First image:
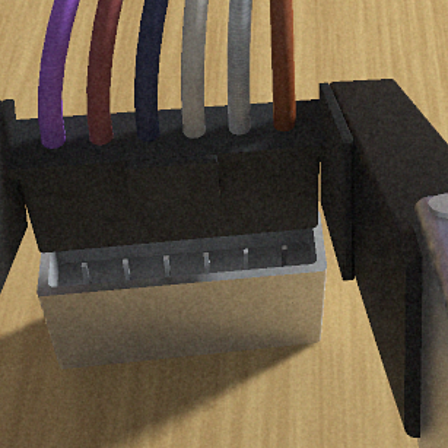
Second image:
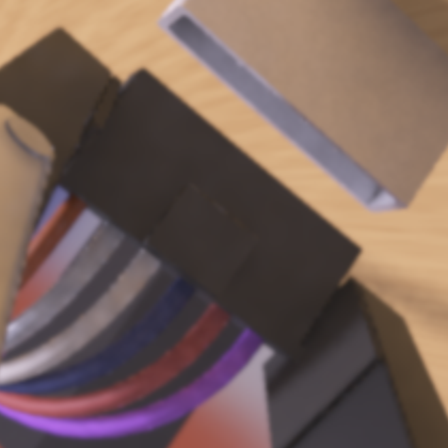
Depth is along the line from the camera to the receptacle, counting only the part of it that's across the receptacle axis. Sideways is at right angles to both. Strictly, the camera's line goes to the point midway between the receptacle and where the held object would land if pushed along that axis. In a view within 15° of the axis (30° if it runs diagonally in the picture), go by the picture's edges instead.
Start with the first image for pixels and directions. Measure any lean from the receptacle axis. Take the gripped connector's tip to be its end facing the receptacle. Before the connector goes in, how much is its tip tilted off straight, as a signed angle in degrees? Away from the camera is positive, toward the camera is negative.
-4°

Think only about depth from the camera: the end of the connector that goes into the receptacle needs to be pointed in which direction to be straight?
Away from the camera

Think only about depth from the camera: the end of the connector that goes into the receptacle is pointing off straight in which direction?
Toward the camera
